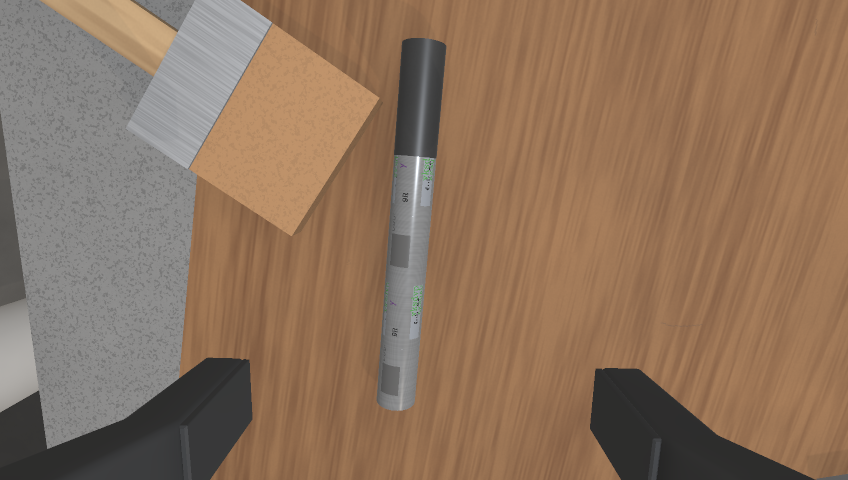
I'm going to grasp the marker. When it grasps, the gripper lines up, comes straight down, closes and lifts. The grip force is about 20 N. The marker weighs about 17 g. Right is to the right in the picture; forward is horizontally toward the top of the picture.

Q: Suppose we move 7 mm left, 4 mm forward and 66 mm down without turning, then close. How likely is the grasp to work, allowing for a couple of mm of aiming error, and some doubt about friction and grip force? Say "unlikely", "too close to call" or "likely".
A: too close to call

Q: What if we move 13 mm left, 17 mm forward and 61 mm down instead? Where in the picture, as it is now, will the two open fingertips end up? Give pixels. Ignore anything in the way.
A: (281, 264) and (498, 270)

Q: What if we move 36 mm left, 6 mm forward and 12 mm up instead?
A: (57, 393) and (443, 403)

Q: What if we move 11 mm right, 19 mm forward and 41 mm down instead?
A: (333, 271) and (583, 277)

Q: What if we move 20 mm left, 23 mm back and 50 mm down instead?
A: (258, 376) and (481, 382)
